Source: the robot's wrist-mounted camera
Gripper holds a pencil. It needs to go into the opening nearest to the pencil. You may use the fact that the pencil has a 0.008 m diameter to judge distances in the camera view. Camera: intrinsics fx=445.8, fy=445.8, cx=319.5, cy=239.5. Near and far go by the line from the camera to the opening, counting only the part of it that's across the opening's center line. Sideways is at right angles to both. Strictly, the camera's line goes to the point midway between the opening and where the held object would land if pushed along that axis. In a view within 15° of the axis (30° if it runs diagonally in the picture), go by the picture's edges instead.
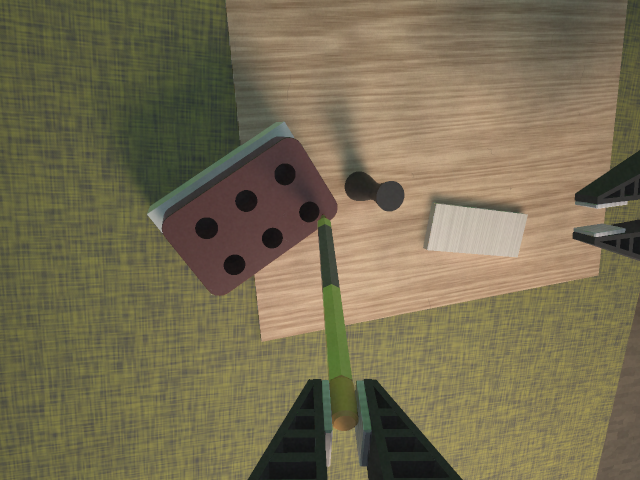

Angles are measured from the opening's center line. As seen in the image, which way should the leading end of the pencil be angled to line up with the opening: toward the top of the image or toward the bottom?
bottom
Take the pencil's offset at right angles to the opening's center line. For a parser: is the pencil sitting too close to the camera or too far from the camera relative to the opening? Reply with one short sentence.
It is too far from the camera.
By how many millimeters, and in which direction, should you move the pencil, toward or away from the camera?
7.6 mm toward the camera
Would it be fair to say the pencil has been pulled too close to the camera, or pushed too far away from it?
pushed
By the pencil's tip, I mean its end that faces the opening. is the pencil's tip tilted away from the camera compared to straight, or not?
yes
